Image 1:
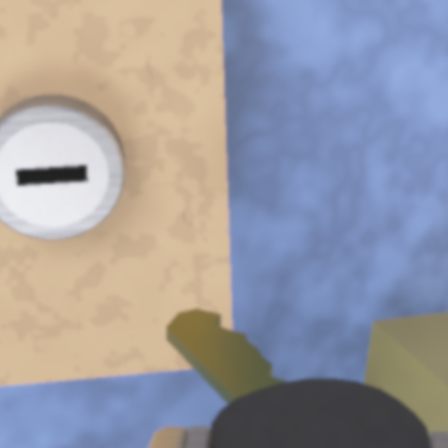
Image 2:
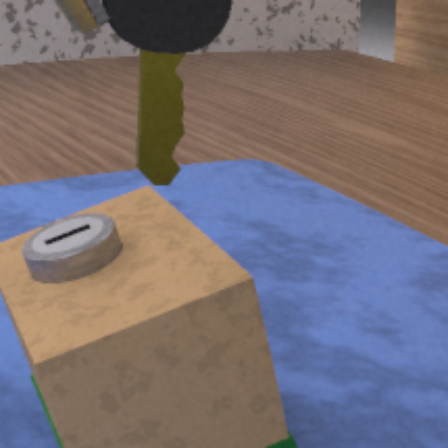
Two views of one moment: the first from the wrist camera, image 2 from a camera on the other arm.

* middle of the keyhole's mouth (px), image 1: (51, 175)
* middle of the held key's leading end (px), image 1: (187, 316)
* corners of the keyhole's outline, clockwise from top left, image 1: (14, 168), (87, 164), (88, 182), (16, 186)
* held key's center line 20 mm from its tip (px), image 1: (257, 385)
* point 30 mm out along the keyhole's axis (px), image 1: (38, 277)
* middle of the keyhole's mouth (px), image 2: (67, 234)
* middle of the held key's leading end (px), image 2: (160, 184)
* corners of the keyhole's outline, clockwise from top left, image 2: (43, 241), (88, 224), (91, 228), (46, 245)
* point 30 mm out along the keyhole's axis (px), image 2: (15, 91)
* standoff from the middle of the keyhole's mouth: 9.4 mm
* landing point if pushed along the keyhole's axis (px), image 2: (174, 232)
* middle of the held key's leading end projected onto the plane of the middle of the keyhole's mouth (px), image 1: (183, 284)
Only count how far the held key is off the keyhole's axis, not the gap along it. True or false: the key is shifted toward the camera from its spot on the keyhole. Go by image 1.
False
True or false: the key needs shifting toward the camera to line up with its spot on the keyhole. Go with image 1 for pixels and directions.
True
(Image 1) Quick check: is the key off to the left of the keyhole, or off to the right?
It's off to the right.
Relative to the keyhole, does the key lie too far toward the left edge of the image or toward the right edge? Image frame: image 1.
It lies too far toward the right edge.
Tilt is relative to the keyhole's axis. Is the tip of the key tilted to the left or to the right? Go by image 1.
The tip is tilted to the left.
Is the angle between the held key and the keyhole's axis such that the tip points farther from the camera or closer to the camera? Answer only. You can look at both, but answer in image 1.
farther
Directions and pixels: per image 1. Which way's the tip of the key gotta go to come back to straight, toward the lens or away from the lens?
Toward
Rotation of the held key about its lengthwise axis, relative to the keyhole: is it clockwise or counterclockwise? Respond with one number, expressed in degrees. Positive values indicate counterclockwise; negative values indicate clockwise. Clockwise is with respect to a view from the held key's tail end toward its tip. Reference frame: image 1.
-1
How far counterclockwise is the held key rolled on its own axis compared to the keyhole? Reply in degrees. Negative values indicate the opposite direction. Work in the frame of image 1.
-1
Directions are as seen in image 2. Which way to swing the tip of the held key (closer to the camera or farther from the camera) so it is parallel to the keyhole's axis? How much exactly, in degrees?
5° farther
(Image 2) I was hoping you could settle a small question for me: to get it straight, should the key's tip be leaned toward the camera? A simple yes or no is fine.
No
